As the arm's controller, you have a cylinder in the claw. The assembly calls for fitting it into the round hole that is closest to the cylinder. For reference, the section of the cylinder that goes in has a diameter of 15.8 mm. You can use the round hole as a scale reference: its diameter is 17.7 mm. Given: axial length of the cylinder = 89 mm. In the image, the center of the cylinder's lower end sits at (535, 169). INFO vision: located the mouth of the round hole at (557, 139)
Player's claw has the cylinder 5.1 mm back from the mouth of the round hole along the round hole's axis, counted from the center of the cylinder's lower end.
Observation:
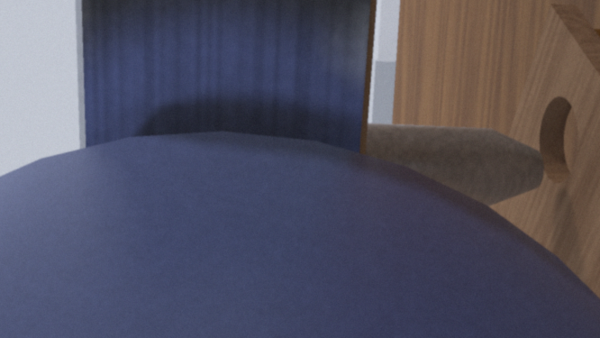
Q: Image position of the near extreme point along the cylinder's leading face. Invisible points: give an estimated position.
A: (543, 169)
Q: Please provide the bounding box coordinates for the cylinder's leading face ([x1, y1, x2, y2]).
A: [526, 149, 543, 188]
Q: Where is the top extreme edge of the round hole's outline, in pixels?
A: (558, 96)
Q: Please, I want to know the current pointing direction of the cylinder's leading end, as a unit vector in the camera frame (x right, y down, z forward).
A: [1.00, 0.04, -0.01]
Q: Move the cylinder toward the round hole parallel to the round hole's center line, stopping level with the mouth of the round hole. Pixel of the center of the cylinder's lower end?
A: (560, 169)
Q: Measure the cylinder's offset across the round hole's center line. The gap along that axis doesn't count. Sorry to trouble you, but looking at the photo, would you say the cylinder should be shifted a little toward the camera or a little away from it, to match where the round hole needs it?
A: away
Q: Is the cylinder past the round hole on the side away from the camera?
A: No
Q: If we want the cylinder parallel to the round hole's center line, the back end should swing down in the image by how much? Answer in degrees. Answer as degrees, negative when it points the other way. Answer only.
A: 1.3
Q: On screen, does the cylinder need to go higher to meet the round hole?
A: Yes
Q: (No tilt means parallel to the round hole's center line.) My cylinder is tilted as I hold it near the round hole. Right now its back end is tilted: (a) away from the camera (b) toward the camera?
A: b
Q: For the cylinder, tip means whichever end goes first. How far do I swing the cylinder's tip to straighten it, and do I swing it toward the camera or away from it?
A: 1.7°, toward the camera
